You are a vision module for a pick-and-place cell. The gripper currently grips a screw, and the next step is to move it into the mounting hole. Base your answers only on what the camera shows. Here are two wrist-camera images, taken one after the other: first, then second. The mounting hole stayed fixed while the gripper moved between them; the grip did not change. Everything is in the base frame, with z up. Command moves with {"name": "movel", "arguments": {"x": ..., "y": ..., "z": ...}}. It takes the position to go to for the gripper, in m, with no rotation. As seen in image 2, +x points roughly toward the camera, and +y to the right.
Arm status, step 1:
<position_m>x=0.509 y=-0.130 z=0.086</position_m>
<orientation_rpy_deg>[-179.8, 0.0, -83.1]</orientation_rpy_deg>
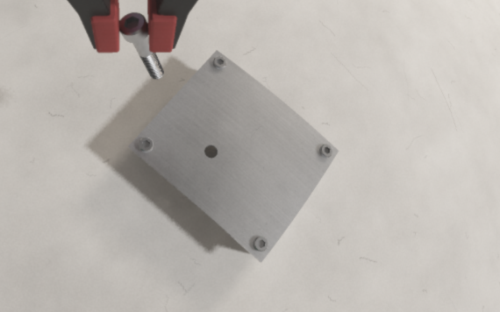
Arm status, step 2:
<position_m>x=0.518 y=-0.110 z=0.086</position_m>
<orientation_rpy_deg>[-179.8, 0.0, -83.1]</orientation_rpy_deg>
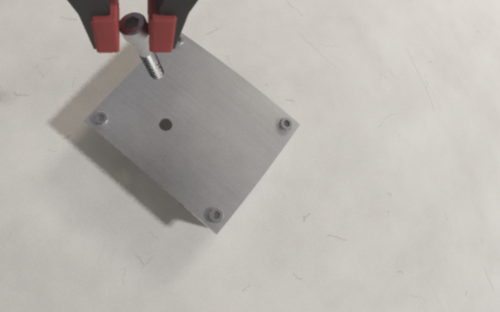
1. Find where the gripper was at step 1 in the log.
x=0.509 y=-0.130 z=0.086
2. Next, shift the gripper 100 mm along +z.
{"name": "movel", "arguments": {"x": 0.518, "y": -0.110, "z": 0.186}}
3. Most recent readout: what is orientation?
[-179.8, 0.0, -83.1]
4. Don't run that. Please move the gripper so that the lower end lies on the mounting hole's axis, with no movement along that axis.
{"name": "movel", "arguments": {"x": 0.519, "y": -0.104, "z": 0.086}}
